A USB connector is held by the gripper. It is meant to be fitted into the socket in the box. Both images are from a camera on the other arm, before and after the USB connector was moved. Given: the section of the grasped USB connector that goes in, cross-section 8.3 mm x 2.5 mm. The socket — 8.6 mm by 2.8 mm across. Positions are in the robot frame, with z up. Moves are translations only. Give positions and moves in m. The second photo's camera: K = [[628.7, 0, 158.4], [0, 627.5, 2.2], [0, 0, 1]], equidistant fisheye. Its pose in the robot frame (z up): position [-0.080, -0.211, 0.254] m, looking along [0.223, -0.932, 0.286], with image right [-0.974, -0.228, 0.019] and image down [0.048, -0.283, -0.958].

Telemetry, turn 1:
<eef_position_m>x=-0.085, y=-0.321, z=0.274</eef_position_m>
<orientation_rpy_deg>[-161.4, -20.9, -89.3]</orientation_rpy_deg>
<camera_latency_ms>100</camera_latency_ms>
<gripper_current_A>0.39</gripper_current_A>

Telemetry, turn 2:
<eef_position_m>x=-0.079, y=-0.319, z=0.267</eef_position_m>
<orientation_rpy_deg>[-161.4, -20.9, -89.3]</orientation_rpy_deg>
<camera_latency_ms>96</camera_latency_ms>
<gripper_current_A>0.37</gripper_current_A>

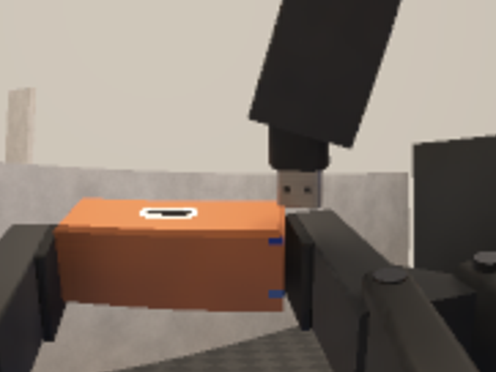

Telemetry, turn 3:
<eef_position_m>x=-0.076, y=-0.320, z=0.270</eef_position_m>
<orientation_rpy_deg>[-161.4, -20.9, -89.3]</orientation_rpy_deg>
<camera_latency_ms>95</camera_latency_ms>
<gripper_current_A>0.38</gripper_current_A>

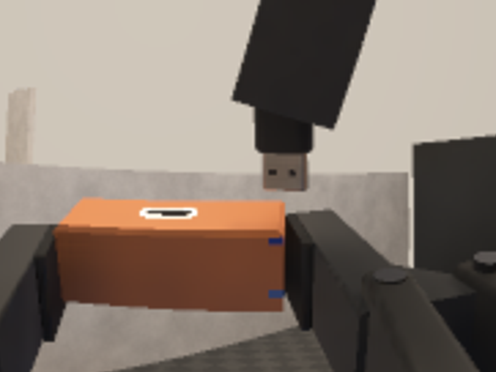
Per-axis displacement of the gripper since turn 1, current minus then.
x=0.009, y=0.001, z=-0.004

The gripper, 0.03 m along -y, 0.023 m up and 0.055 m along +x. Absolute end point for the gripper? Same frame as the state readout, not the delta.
x=-0.021, y=-0.350, z=0.293
